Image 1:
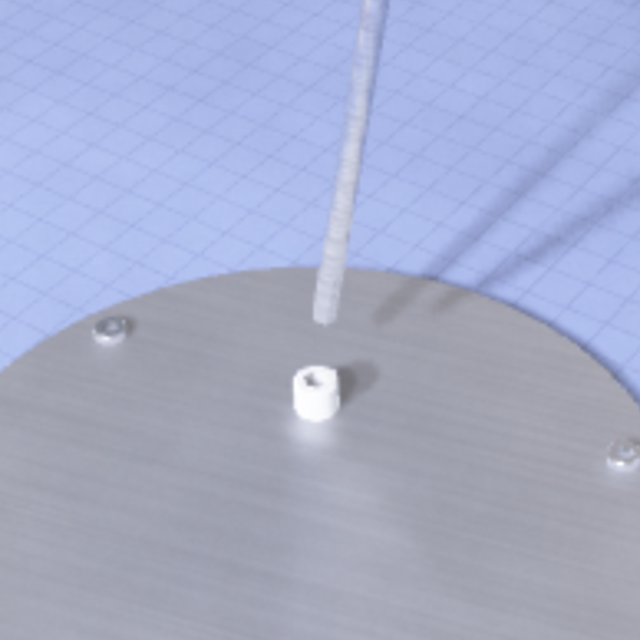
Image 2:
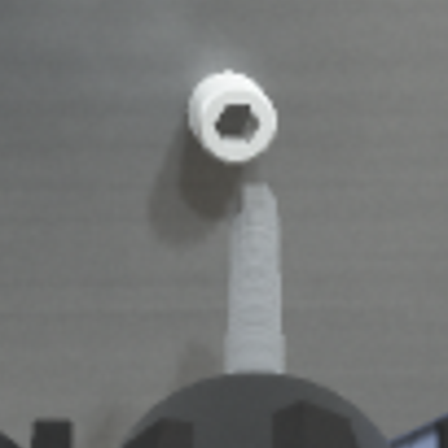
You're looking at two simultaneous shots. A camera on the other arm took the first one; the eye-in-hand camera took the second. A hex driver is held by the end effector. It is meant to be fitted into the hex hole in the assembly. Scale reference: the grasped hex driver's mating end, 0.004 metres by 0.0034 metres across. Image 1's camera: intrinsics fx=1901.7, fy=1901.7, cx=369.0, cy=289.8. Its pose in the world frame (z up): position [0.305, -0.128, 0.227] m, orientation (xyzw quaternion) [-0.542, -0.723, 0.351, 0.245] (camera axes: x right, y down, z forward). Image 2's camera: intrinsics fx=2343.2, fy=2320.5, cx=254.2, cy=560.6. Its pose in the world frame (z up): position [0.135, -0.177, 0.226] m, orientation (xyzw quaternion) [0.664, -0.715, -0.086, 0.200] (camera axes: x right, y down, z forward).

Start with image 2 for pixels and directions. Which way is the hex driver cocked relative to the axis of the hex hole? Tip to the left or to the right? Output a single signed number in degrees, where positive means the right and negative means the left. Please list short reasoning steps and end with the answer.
Tip at (254, 202)
50 mm back along its center line: (254, 382)
If it were straight, that would be at (380, 383)
The difference has a component of 123.6 px to the left
At about 14.4 px/mm, that's 123.6 / 14.4 = 8.6 mm
Its back end leans asin(8.6 / 50) = 10° that way, so its tip points to the right
Answer: +10
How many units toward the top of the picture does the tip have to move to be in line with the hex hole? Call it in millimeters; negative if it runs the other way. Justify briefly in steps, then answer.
Tip at (254, 202), hex hole at (237, 125)
Gap along the axis ≈ 9.5 mm
Pushed straight in, it lands at (236, 177)
Its miss has a component of 51.7 px toward the bottom of the picture
Scale that way ≈ 10.76 px/mm
Offset = 51.7 / 10.76 = 4.8 mm
Answer: +4.8
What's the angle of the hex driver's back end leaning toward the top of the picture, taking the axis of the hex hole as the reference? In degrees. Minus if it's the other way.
0
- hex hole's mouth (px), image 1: (315, 379)
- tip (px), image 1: (323, 317)
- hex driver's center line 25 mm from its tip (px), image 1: (342, 201)
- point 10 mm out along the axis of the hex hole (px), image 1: (313, 333)
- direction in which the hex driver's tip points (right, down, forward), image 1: [-0.13, 0.73, 0.68]
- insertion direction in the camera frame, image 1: [0.03, 0.77, 0.63]
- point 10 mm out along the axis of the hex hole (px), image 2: (256, 150)
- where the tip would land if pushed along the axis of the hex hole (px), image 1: (326, 360)
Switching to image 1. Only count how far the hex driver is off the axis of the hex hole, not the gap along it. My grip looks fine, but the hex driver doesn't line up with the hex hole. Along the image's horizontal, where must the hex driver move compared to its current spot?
To the left of it.
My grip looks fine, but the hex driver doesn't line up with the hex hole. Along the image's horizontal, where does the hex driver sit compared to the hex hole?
To the right of it.
